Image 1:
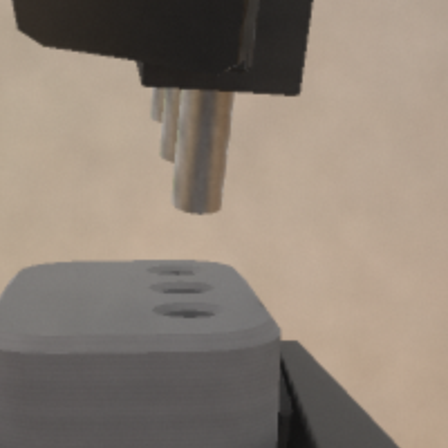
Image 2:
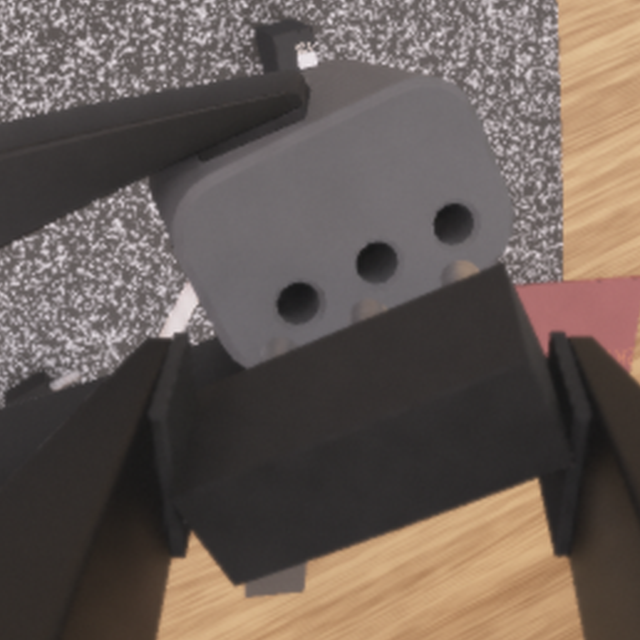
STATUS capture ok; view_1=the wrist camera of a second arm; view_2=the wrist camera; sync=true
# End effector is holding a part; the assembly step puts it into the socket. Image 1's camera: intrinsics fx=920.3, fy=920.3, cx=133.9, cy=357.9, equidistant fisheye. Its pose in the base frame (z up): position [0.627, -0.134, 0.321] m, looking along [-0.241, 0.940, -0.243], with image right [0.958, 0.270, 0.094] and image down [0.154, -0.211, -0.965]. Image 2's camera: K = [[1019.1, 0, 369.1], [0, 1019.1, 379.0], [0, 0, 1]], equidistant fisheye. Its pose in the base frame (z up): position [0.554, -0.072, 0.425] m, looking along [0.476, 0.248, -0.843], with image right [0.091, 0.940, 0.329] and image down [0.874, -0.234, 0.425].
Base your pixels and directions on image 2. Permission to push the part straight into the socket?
No. Swing the part's back end 16° right and 11° up in the image, pivoting on its leading end. Turn it 4° clockwise, as seen from its back end. Move the part 0.0057 m right and 0.0022 m up in the image. Then push it straight in.

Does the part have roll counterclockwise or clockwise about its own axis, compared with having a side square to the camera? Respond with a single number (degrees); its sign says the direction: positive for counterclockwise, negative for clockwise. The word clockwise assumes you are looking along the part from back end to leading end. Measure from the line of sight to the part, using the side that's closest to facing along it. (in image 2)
+26

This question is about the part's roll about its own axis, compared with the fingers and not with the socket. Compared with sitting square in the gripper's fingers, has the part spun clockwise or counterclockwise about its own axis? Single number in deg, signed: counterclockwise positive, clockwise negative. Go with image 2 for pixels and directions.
+25
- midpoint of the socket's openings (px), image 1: (181, 287)
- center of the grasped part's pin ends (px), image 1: (182, 155)
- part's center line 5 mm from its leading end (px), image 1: (186, 110)
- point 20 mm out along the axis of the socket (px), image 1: (180, 109)
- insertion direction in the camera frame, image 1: [0.01, 0.97, 0.26]
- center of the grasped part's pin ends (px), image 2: (369, 316)
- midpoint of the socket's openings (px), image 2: (378, 264)
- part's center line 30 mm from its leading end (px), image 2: (369, 468)
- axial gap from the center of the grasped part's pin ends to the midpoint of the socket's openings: 0.0152 m
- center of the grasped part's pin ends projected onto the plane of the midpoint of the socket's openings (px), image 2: (337, 283)
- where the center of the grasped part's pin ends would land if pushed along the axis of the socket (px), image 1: (182, 298)

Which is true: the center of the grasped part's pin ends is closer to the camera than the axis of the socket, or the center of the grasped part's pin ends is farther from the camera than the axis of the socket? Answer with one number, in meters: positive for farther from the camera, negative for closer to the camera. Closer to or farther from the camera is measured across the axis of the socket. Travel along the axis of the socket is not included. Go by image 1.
-0.0061

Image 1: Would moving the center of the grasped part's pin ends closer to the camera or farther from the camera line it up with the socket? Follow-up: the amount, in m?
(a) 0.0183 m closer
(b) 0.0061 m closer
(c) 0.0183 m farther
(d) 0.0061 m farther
d
